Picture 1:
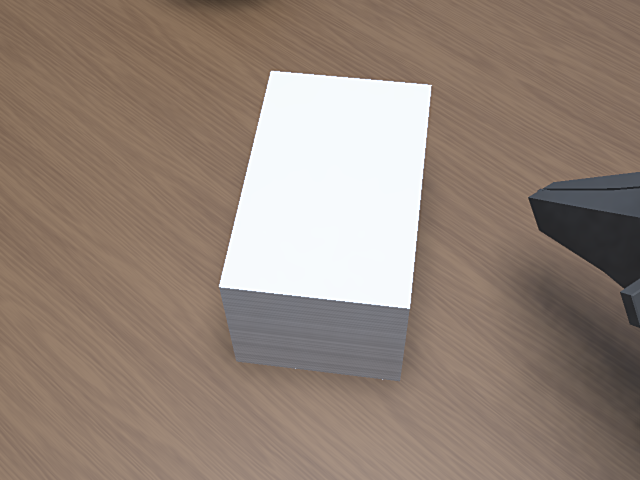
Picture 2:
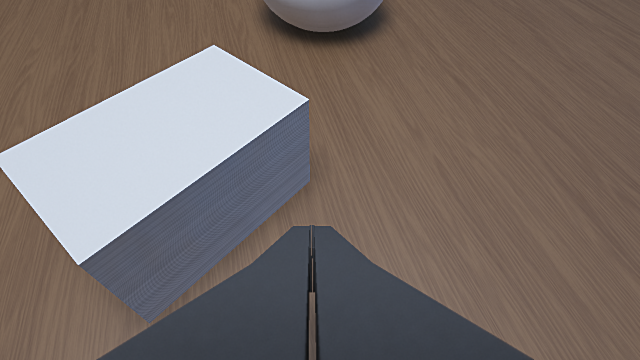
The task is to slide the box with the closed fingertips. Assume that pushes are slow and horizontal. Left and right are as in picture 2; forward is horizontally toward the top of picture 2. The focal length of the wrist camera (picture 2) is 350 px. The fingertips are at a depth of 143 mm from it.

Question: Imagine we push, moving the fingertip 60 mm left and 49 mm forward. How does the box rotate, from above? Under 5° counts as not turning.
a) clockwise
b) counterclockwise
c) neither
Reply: c

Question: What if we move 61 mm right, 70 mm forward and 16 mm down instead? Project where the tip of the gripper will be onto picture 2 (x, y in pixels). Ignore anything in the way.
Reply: (421, 148)

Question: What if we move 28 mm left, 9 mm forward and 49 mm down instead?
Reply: (260, 272)
